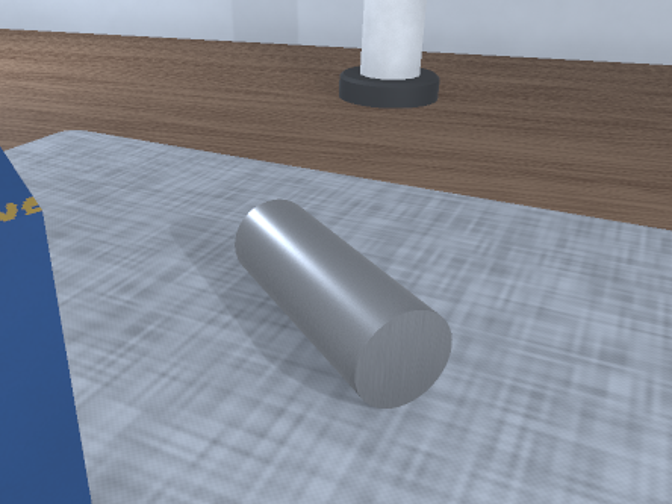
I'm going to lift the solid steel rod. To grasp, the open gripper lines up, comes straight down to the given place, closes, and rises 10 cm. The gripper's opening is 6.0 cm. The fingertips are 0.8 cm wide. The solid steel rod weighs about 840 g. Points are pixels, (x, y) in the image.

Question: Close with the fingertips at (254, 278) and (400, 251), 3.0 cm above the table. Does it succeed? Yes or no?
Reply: No
